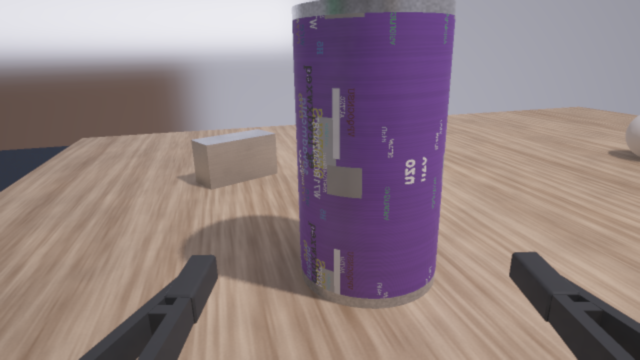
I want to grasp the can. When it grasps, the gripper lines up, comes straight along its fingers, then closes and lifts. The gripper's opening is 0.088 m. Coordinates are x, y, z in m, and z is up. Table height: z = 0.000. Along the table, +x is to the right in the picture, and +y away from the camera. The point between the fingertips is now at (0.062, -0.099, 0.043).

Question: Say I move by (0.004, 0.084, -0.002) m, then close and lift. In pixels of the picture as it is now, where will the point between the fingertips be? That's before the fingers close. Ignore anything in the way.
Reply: (353, 184)

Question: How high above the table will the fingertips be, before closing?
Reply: 0.041 m

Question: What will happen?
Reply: It's held firmly, and lifts cleanly.

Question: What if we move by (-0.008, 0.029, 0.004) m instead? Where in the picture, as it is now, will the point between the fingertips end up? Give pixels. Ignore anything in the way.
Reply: (331, 215)

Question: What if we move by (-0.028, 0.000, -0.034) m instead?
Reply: (276, 357)

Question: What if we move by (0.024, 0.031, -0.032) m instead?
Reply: (414, 295)

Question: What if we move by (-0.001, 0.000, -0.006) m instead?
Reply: (359, 282)
